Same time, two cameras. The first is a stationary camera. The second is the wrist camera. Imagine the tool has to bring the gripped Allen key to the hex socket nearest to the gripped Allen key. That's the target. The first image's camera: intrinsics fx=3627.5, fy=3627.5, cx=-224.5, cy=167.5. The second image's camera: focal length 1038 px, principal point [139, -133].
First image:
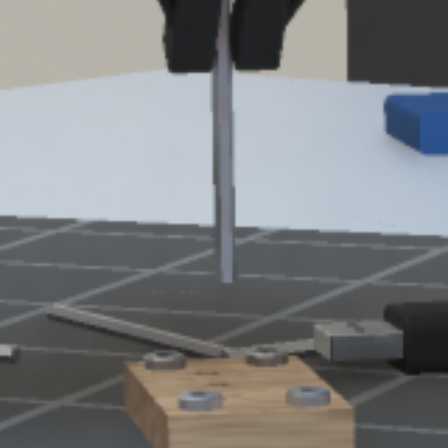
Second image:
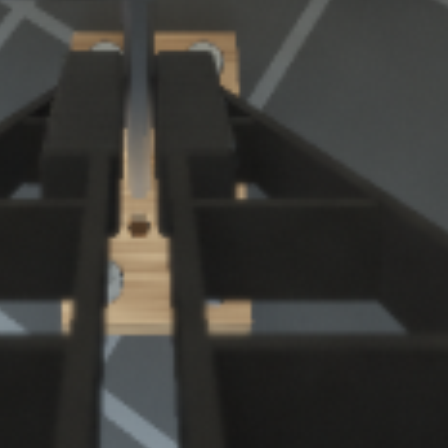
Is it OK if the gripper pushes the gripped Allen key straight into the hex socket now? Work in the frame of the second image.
Yes. It's lined up and straight, so slide it straight in.
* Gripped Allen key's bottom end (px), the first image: [225, 282]
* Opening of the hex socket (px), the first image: [228, 395]
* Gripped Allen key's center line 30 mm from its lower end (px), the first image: [221, 78]
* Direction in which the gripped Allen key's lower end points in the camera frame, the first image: [0.03, 0.99, 0.12]
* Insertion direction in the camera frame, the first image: [0.03, 0.99, 0.12]
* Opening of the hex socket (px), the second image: [139, 224]
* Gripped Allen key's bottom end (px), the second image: [139, 188]
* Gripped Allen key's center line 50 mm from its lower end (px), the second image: [138, 24]
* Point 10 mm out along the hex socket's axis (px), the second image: [139, 204]
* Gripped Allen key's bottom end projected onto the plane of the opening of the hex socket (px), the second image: [139, 224]
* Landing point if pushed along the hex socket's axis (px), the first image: [227, 395]
